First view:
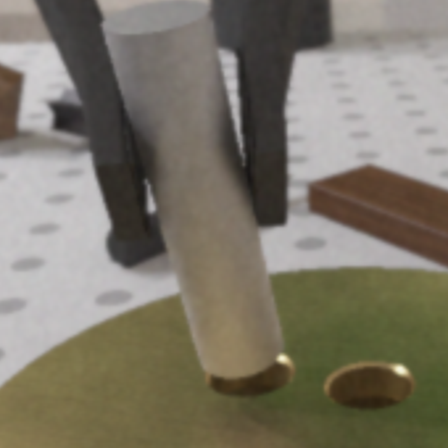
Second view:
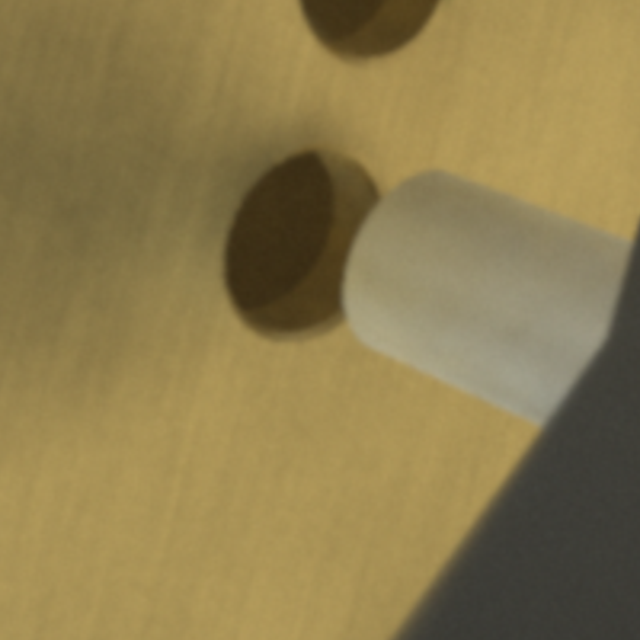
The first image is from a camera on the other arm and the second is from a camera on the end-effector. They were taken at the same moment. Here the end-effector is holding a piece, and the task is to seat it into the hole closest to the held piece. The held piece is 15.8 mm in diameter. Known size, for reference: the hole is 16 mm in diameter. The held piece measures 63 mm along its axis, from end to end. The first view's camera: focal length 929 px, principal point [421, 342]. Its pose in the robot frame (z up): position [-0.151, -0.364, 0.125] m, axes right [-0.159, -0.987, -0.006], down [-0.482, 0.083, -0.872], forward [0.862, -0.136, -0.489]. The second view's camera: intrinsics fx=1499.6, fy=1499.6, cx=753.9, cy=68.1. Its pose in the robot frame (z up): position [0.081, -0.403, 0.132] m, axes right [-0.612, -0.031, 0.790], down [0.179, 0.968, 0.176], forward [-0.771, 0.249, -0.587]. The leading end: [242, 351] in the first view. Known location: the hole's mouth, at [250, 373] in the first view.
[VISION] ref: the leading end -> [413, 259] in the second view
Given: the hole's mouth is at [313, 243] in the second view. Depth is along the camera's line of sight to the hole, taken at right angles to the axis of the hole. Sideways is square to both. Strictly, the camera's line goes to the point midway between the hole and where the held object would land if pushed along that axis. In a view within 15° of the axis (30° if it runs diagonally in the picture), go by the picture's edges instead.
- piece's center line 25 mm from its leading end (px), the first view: [212, 236]
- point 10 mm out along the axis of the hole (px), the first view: [245, 328]
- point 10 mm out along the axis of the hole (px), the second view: [389, 273]
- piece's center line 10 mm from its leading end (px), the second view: [505, 298]
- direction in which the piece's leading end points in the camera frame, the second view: [-0.85, -0.25, 0.47]
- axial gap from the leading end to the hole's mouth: 7.6 mm
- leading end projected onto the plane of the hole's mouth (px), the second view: [356, 237]
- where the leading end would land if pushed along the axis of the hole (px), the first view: [246, 385]
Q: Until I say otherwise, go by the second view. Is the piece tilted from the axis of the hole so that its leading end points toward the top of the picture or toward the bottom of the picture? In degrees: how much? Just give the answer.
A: up, 1.4°
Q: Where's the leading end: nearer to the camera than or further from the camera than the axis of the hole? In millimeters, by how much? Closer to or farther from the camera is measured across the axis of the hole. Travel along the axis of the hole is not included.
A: further, 4.2 mm
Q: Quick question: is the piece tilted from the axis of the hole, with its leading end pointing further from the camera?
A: no
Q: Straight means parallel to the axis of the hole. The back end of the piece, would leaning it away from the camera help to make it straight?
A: No
